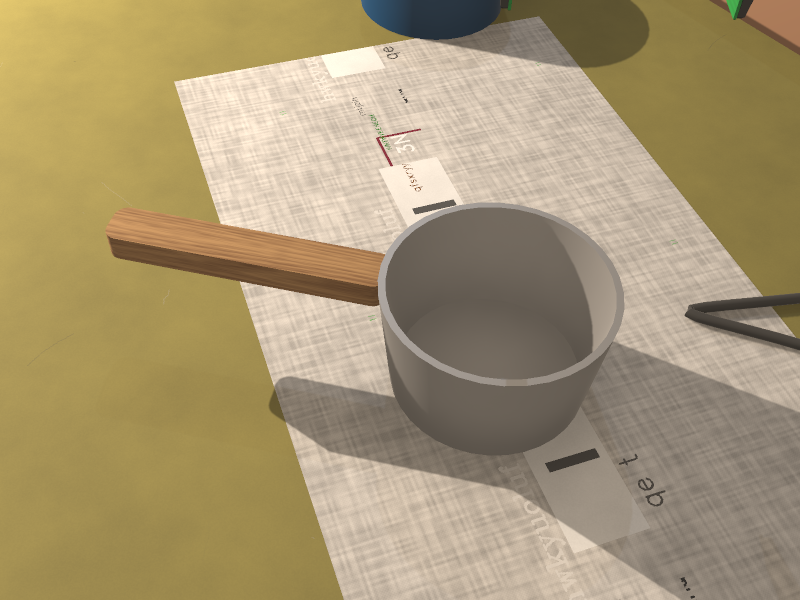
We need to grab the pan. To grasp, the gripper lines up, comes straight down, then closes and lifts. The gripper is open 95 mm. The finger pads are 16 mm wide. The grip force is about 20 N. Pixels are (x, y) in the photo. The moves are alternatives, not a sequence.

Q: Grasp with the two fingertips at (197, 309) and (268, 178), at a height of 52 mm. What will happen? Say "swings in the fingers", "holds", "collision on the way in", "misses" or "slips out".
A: swings in the fingers

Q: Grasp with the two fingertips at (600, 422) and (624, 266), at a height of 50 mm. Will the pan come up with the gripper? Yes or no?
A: No

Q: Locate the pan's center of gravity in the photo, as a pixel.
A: (471, 334)

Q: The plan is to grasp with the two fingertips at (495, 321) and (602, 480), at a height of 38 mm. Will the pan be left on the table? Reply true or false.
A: false

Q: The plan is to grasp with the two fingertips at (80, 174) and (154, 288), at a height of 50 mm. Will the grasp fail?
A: Yes.

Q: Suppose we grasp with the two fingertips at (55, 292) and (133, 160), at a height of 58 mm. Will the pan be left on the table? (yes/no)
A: yes
